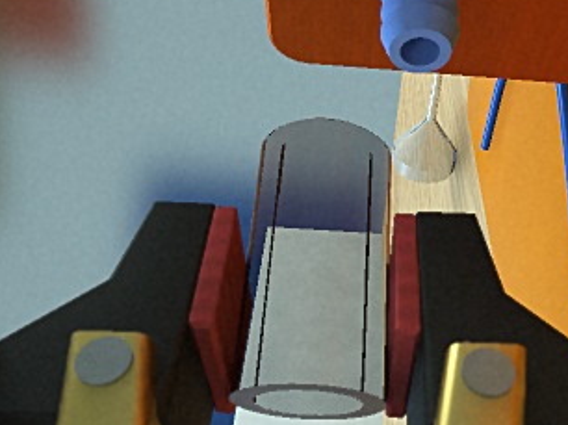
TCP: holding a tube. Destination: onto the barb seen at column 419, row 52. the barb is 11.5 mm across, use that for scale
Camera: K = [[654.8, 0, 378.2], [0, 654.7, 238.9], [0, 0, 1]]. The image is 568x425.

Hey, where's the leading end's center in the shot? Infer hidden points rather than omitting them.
(326, 156)

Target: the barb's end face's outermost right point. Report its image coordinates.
(451, 53)

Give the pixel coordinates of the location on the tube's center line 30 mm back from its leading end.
(309, 385)

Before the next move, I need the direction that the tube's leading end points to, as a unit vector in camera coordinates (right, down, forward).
[0.03, -0.89, 0.45]

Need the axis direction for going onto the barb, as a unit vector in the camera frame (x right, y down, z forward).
[0.03, -0.89, 0.45]

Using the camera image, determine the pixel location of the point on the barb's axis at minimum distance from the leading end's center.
(420, 157)

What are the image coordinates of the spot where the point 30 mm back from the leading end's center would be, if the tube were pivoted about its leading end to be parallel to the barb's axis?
(309, 385)

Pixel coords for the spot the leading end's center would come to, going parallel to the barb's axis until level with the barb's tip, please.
(334, 52)
